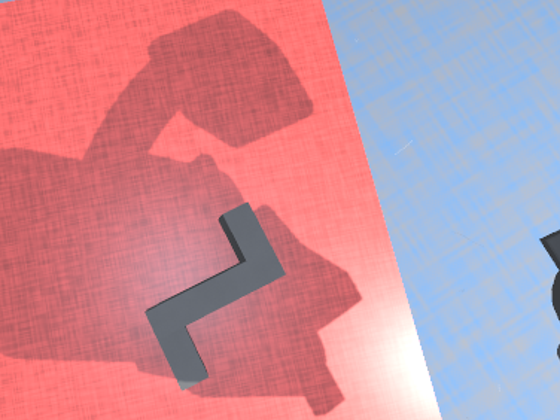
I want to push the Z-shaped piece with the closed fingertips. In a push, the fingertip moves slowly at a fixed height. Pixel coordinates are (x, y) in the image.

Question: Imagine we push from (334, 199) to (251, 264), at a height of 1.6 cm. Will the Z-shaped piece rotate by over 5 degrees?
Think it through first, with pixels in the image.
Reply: In the image, it goes mostly left.
The center of mass is at (213, 292).
The push's line passes through the center of mass.
Pushing left, through the center of mass, slides it with almost no turn.
Answer: No
